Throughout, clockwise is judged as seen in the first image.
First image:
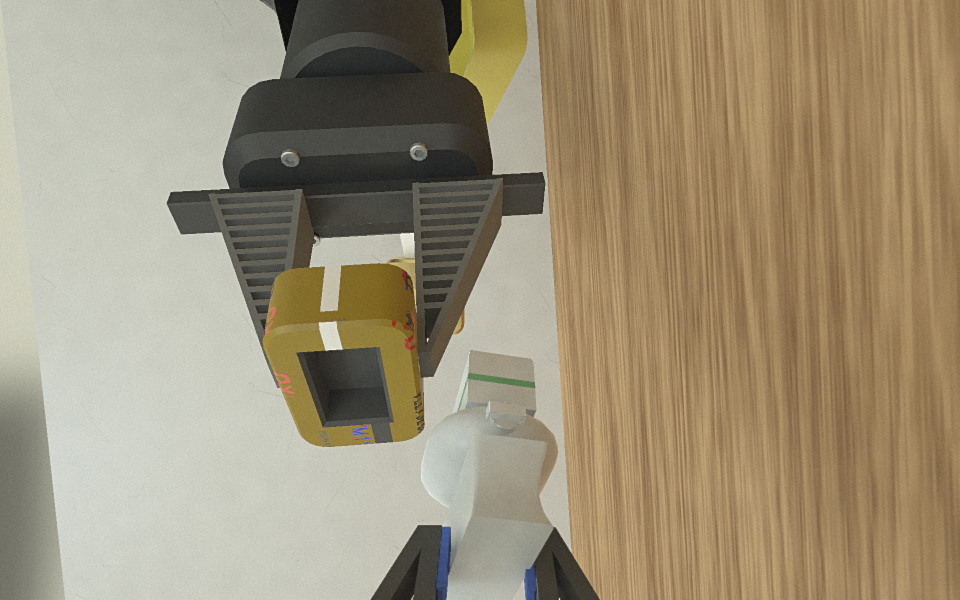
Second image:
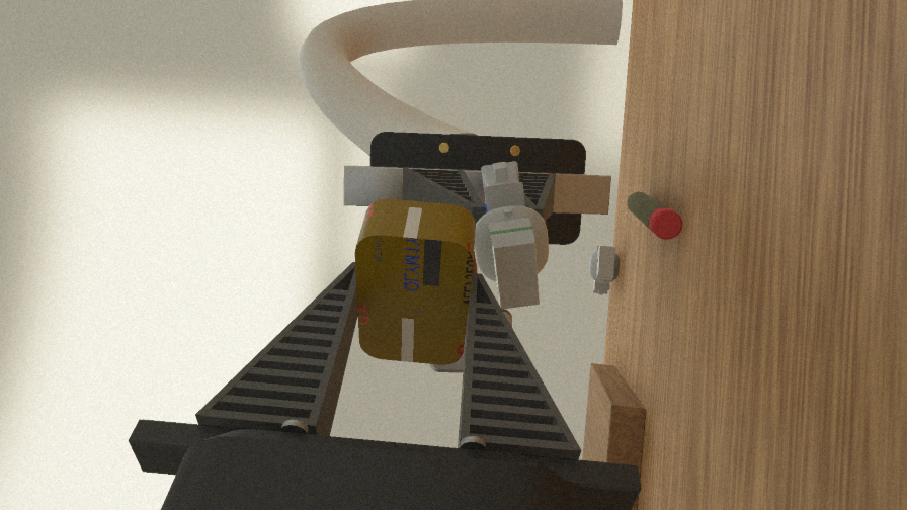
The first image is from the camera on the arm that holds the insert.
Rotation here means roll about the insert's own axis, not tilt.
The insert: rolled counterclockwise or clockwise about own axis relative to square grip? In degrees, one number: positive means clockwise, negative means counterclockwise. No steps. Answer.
+11

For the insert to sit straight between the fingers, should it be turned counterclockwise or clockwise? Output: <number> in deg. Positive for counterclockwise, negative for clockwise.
+11

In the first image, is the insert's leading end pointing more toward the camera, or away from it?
away
